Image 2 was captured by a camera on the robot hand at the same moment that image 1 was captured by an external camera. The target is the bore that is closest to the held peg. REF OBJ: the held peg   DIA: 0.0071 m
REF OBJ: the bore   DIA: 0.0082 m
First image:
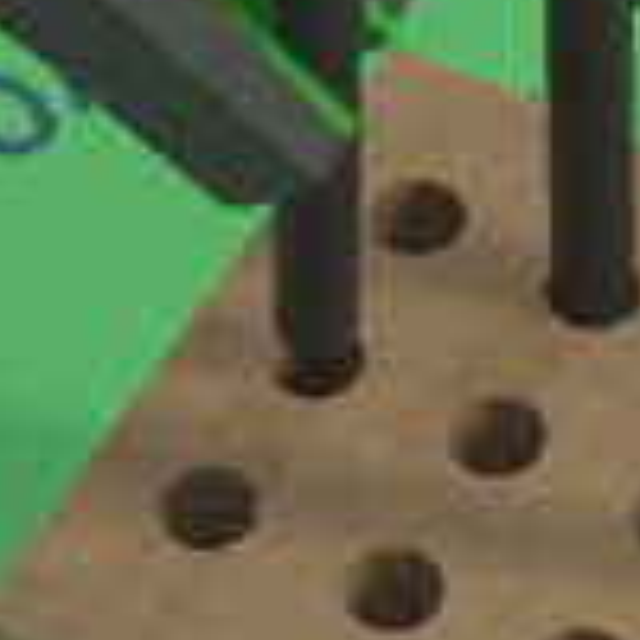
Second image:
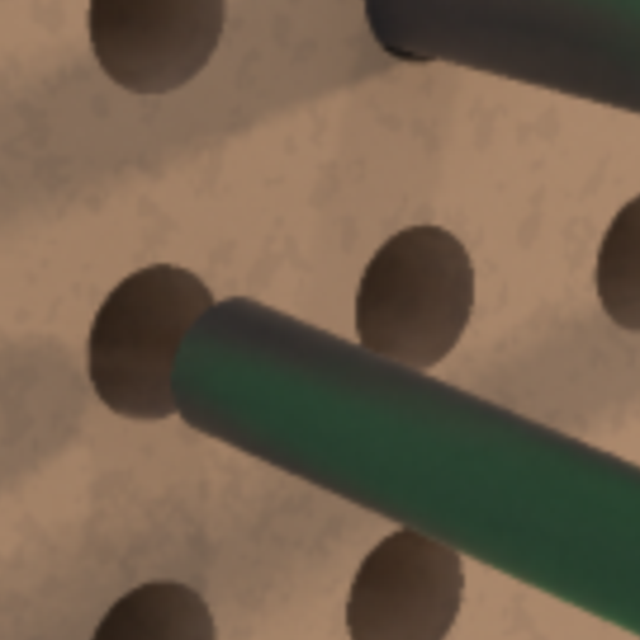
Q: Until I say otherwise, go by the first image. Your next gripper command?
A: Swing the held peg's back end 2° to the left and 8° further from the camera, pivoting on its tip. Then slide it straight in.
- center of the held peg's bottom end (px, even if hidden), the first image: [316, 323]
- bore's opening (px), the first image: [315, 359]
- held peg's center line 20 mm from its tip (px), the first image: [316, 195]
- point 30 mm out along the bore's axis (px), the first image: [296, 124]
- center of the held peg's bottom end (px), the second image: [215, 360]
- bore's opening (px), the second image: [154, 343]
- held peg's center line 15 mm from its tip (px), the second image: [429, 456]
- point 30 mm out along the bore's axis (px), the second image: [542, 493]
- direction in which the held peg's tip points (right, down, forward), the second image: [-0.73, -0.34, 0.60]
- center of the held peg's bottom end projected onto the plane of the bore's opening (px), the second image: [159, 339]
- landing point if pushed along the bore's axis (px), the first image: [319, 359]
